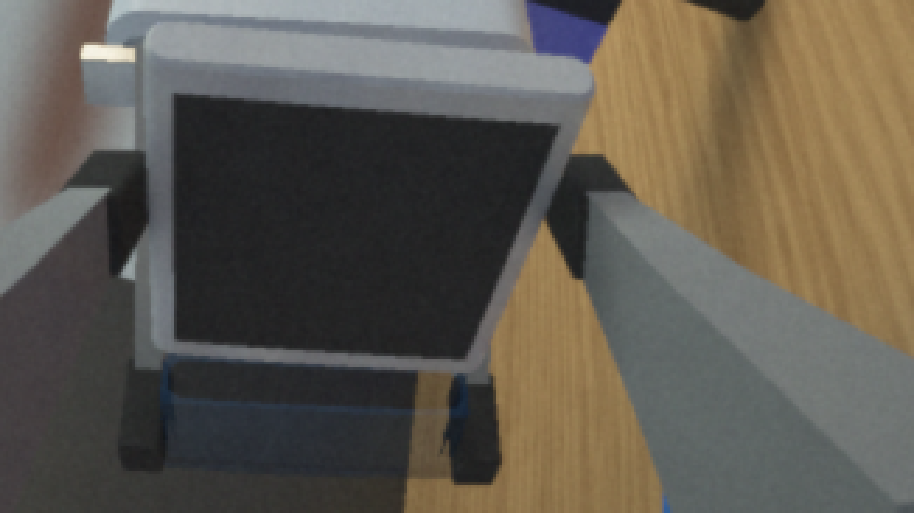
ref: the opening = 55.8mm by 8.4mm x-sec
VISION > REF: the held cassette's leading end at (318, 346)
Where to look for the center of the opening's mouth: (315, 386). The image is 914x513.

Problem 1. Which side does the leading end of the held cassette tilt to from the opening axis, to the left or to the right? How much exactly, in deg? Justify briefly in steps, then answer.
Leading end at (318, 346)
50 mm back along its center line: (355, 157)
If it were straight, that would be at (341, 150)
The difference has a component of 15.1 px to the right
At about 7.61 px/mm, that's 15.1 / 7.61 = 2.0 mm
Its back end leans asin(2.0 / 50) = 2° that way, so its leading end points to the left
Answer: Left, 2°
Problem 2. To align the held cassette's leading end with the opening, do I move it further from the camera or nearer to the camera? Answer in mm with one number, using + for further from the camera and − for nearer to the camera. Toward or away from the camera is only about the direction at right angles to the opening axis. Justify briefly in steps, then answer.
Leading end at (318, 346), opening at (315, 386)
Gap along the axis ≈ 26.1 mm
Pushed straight in, it lands at (310, 418)
Its miss has a component of 32.6 px nearer to the camera
Scale that way ≈ 4.64 px/mm
Offset = 32.6 / 4.64 = 7.0 mm
Answer: 7.0
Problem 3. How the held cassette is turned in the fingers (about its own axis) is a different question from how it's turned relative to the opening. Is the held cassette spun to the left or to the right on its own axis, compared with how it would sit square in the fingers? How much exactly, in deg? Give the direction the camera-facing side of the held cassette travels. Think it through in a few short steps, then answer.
Across its leading end, its midline runs from (158, 334) to (475, 355)
Square in the fingers, that would run from (159, 333) to (475, 356)
So it's rolled about 0°
Answer: 0°
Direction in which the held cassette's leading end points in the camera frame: [-0.12, 0.69, 0.71]
